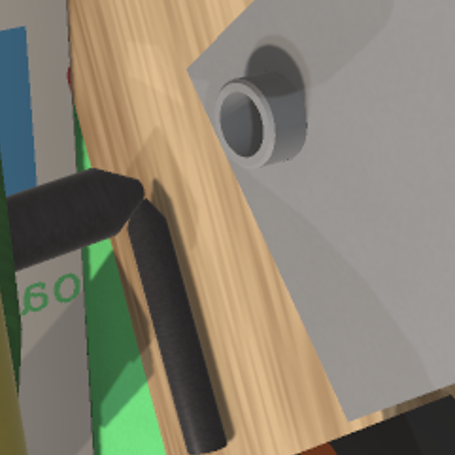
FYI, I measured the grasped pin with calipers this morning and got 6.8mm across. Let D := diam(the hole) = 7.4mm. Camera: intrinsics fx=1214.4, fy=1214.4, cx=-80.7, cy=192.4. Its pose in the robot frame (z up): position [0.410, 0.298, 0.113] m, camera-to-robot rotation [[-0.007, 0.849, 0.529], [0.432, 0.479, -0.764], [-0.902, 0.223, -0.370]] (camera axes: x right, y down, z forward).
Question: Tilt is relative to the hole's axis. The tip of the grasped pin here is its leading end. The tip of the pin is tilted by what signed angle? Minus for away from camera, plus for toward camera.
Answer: +2.9°
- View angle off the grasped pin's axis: 61.4°
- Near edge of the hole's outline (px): (261, 118)
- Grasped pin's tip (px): (138, 189)
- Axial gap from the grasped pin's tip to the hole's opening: 21.2 mm
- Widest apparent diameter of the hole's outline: 67 px
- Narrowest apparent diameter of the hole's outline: 41 px
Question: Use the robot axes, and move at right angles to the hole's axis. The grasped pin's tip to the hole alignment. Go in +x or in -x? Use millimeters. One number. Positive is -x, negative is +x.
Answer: -3.1
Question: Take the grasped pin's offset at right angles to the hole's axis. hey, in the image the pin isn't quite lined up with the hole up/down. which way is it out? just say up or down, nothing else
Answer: down
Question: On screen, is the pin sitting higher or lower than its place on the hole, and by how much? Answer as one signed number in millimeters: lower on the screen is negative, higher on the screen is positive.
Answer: -3.8 mm
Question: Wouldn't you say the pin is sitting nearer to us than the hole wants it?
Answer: Yes
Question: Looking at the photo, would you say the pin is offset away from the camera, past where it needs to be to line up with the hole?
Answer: No
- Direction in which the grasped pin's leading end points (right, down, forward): [0.90, -0.29, 0.32]
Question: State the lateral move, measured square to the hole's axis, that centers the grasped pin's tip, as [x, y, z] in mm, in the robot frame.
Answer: [3.1, -10.7, 0.0]
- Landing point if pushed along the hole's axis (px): (312, 143)
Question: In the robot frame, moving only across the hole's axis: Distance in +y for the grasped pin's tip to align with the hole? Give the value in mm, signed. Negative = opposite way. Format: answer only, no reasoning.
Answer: -10.7
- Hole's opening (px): (241, 124)
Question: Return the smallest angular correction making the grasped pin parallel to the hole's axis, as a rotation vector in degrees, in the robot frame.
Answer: [0, -5, 0]
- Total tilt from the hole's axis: 4.9°
